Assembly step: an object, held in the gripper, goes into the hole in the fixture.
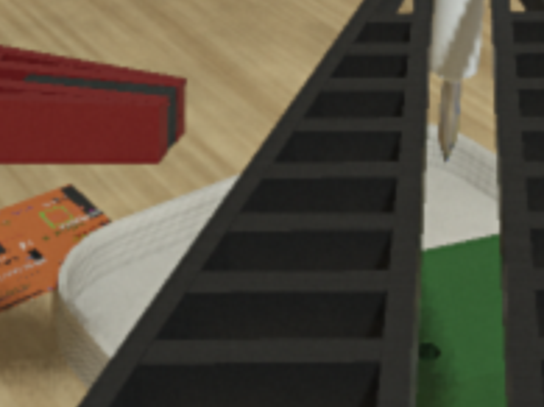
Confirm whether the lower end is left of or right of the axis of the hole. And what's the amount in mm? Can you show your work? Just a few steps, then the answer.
Lower end at [445, 161], hole at [427, 351]
Gap along the axis ≈ 39.7 mm
Pushed straight in, it lands at [427, 356]
Its miss has a component of 0.9 px right
Scale that way ≈ 5.43 px/mm
Offset = 0.9 / 5.43 = 0.2 mm
Final answer: 0.2 mm right

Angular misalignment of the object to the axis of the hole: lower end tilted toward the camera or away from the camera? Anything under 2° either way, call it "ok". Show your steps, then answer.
If it were straight, the object would be seen about 59° from end-on
It's seen about 52° from end-on
Its top leans 59 - 52 = 7° toward the camera, so its lower end points away from the camera
Final answer: away

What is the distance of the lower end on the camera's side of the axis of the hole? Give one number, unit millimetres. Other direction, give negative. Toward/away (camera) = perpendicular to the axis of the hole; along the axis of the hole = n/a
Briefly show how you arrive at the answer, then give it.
Lower end at [445, 161], hole at [427, 351]
Gap along the axis ≈ 39.7 mm
Pushed straight in, it lands at [427, 356]
Its miss has a component of 5.0 px toward the camera
Scale that way ≈ 3.81 px/mm
Offset = 5.0 / 3.81 = 1.3 mm
Final answer: 1.3
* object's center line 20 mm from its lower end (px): [453, 64]
